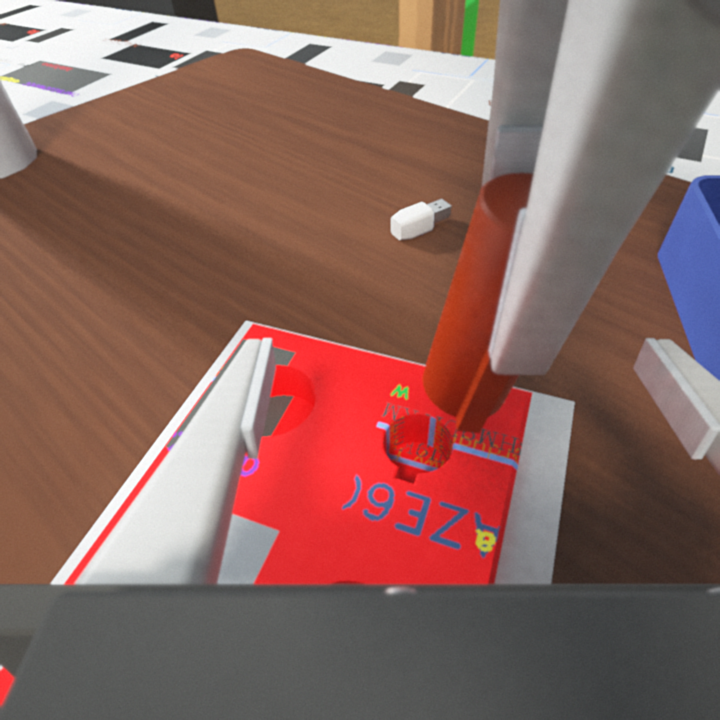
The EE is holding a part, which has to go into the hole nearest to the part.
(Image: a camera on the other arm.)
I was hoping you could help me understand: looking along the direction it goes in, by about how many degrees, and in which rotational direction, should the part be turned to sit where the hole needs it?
17° clockwise
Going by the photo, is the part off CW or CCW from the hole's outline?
It's off 17° CCW.
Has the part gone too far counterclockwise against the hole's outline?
Yes
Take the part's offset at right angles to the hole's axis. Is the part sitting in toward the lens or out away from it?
in
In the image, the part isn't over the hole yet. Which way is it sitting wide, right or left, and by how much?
Right, 9 mm
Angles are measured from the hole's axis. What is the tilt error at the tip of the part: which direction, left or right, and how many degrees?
Left, 8°
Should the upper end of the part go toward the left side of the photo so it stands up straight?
Yes
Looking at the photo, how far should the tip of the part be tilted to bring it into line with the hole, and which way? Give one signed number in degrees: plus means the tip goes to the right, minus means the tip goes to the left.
8°
